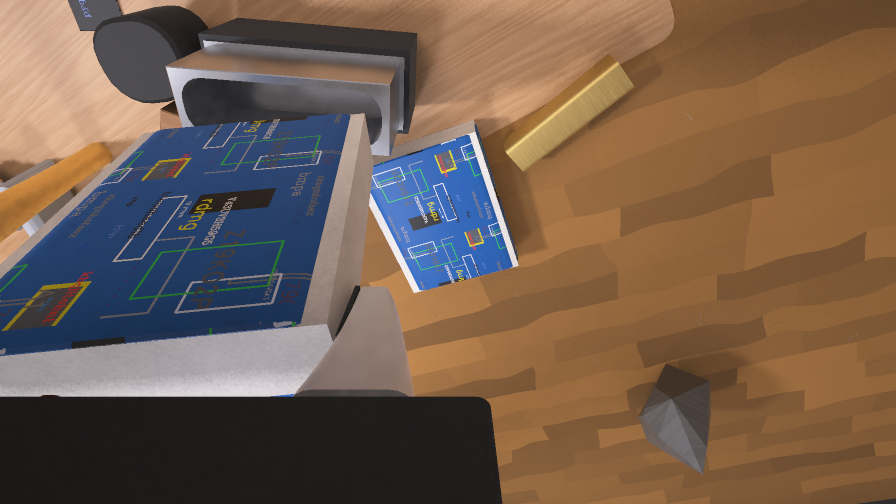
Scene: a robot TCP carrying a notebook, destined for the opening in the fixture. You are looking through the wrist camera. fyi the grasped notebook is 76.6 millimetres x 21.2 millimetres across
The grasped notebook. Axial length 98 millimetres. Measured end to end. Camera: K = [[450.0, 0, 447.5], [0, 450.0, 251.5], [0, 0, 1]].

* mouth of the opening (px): [283, 114]
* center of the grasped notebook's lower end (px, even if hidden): [262, 148]
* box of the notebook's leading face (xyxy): [153, 115, 369, 180]
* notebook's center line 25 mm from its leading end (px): [242, 183]
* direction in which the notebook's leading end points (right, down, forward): [-0.08, -0.62, 0.78]
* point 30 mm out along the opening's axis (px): [256, 142]
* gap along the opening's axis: 26.6 mm
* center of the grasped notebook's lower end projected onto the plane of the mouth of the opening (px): [285, 123]
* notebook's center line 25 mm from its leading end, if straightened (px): [234, 180]
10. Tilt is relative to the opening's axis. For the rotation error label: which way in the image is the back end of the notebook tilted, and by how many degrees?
Right, 5.3°
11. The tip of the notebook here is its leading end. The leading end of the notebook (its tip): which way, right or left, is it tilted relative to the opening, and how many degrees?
Left, 5.3°
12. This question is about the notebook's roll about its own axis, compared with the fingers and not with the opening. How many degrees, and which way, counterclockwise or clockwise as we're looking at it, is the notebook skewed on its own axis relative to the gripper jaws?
3.5 degrees counterclockwise
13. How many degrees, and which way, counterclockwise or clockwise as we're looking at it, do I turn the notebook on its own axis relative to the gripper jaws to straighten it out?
3.5 degrees clockwise
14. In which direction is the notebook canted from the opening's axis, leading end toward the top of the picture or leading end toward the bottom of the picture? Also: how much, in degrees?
2.8 degrees up
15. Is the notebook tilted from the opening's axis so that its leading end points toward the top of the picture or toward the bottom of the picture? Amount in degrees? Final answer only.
2.8 degrees up
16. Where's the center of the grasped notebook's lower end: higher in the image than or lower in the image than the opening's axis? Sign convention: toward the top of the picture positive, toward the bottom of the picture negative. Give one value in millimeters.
-3.6
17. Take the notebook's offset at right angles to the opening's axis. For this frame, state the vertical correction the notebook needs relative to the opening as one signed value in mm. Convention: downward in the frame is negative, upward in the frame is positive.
+3.6 mm
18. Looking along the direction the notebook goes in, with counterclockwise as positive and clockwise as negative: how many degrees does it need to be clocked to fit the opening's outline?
-7.9°
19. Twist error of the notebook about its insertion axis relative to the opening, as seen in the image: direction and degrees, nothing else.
counterclockwise 7.9°
